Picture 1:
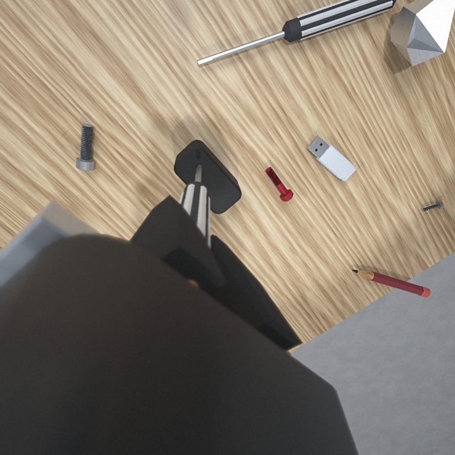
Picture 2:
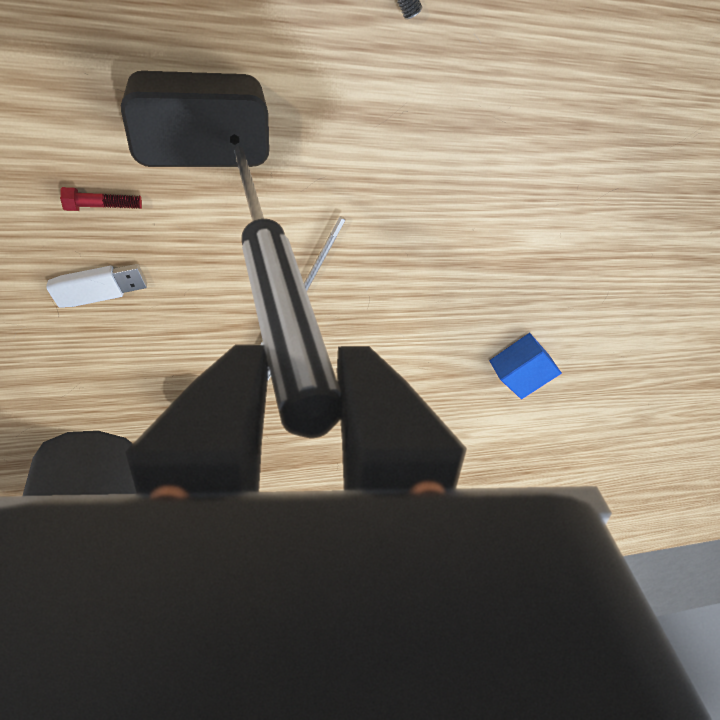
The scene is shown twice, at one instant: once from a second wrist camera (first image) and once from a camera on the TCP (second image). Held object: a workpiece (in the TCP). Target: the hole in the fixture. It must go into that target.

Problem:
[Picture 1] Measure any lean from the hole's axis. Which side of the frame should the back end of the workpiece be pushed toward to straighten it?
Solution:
Right
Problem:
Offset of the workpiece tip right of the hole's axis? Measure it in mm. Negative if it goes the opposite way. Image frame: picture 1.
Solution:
0.5
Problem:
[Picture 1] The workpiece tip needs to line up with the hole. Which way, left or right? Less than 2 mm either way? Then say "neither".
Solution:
neither
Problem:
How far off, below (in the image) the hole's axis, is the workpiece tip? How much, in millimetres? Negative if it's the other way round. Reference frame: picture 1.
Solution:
-1.8
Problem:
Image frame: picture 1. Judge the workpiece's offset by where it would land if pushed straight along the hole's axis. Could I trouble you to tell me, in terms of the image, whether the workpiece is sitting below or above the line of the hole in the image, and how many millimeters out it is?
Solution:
Above, 1.8 mm
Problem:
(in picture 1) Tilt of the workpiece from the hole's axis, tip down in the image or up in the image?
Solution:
Down
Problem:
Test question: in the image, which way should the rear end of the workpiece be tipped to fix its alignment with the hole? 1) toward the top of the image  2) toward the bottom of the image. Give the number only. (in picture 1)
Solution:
2
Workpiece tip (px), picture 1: [199, 166]
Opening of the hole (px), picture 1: [199, 167]
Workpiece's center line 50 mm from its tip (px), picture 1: [197, 186]
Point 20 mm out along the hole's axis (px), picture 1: [199, 175]
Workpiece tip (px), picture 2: [238, 150]
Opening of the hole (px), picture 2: [234, 139]
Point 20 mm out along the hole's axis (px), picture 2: [237, 162]
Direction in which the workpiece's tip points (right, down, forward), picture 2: [-0.27, -0.68, 0.68]
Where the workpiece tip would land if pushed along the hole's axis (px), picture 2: [237, 143]
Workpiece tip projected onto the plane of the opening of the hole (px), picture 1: [199, 164]
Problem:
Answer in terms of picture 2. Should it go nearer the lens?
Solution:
Yes
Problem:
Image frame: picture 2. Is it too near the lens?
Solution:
No
